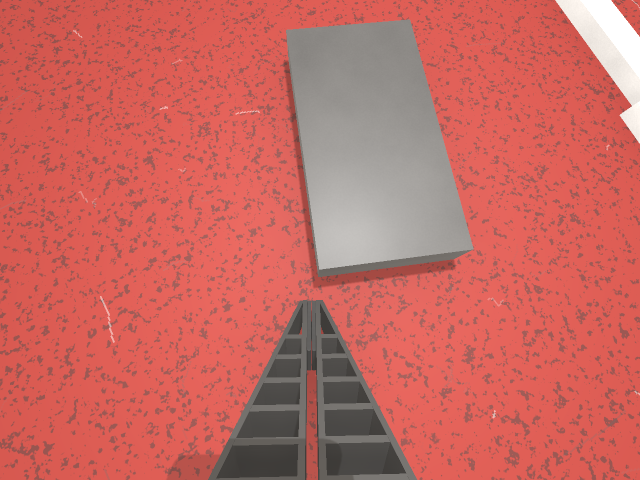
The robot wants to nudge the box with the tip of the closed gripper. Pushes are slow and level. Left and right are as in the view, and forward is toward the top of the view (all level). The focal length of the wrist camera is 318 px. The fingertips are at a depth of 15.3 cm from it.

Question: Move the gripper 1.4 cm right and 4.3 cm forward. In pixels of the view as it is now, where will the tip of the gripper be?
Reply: (339, 225)

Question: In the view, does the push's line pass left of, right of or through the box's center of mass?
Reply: Through it

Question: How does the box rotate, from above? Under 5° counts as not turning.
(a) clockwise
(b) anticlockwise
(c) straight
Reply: c

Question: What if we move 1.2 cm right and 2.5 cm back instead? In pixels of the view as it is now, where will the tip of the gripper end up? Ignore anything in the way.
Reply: (336, 365)
